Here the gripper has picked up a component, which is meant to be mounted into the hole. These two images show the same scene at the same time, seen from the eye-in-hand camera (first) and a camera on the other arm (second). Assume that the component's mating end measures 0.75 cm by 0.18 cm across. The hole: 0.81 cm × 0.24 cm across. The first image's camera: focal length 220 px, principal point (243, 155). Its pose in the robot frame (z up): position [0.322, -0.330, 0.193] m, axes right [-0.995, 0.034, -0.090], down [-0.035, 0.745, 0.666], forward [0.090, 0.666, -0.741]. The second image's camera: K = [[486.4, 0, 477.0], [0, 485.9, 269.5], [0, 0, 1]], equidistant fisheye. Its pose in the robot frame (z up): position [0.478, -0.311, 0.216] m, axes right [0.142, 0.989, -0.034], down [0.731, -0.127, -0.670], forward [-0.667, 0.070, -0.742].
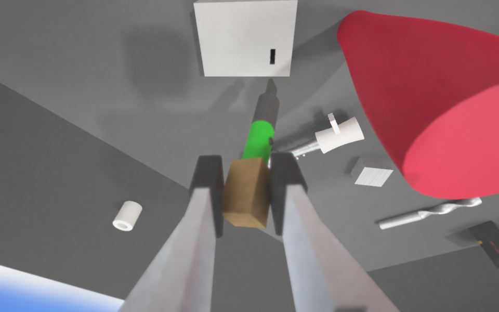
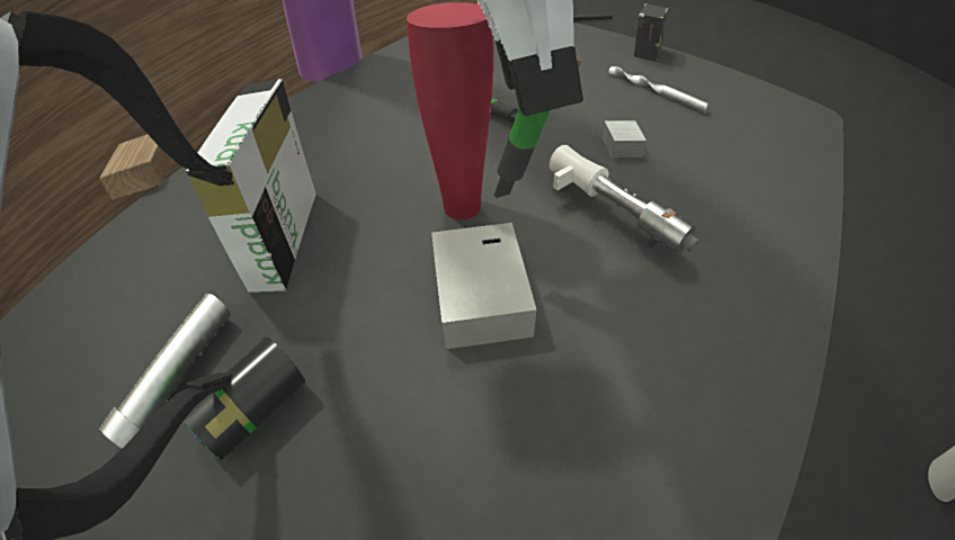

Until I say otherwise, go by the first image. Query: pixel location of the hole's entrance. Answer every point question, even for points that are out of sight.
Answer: (272, 56)
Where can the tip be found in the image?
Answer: (273, 84)
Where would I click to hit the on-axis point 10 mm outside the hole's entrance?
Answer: (272, 62)
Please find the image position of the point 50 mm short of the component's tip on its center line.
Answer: (254, 166)
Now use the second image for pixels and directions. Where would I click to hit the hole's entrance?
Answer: (491, 241)
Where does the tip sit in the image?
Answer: (501, 194)
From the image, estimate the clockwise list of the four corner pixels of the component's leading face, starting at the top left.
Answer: (493, 195), (507, 191), (509, 194), (495, 198)
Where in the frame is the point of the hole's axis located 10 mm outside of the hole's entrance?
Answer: (491, 225)
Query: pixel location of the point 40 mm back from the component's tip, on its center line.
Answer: (529, 122)
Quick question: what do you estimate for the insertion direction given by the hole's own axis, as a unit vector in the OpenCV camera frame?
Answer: [0.03, 0.67, 0.74]
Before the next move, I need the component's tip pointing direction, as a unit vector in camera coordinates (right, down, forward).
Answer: [-0.22, 0.57, 0.79]
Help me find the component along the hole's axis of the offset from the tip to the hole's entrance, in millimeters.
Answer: 26.9 mm
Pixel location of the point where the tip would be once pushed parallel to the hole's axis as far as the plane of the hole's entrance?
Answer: (501, 239)
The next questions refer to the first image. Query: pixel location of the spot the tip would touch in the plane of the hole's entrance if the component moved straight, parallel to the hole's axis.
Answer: (272, 65)
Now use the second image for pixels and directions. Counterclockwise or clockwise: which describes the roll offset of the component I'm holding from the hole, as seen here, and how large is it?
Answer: Counterclockwise, 23.5°.
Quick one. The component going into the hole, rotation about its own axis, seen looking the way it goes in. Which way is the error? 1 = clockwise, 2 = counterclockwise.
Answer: 2
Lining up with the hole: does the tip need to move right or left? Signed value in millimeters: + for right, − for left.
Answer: -4.7
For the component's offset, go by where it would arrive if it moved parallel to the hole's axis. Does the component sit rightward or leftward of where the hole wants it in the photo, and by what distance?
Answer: Rightward, 4.7 mm
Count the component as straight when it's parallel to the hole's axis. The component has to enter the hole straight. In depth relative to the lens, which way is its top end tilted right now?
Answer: Toward the lens
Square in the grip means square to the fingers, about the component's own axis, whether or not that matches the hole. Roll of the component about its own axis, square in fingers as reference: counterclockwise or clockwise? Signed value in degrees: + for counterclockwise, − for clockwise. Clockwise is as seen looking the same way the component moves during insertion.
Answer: 26.8
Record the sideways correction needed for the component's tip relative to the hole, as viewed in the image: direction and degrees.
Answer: Right, 15.0°
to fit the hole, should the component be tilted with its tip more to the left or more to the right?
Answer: right
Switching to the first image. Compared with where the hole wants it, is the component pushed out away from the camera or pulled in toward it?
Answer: Pushed out
